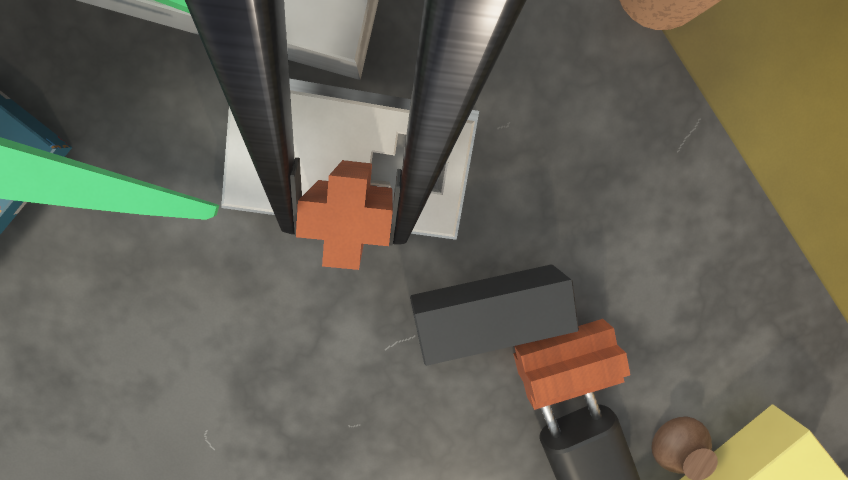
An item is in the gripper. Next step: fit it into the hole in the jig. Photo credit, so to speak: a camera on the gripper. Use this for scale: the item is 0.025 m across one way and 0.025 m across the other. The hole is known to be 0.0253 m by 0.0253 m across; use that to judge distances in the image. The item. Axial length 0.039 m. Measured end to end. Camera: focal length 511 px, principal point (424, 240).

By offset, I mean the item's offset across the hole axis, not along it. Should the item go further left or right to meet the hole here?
right

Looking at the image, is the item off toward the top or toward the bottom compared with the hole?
It's off toward the bottom of the image.

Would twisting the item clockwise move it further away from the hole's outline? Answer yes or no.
No

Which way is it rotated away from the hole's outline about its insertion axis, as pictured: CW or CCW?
CCW

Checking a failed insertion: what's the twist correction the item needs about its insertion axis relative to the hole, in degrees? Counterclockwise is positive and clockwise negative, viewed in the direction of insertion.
-2°

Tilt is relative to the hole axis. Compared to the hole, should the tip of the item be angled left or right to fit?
Left.

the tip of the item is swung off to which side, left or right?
right

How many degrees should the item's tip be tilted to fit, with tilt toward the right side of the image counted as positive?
-2°

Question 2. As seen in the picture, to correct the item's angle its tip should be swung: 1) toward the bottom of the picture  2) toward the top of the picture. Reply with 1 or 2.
1
